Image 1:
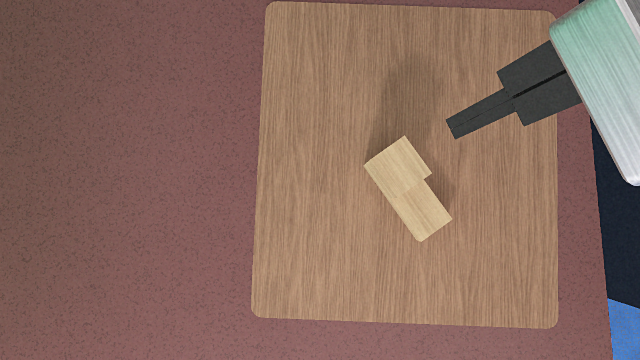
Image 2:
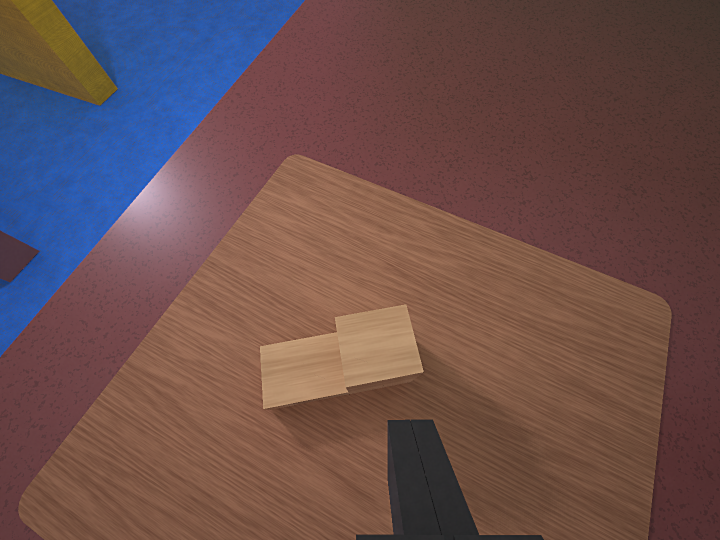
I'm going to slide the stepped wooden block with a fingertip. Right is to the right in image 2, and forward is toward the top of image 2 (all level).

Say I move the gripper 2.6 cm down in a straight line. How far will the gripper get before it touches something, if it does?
All the way
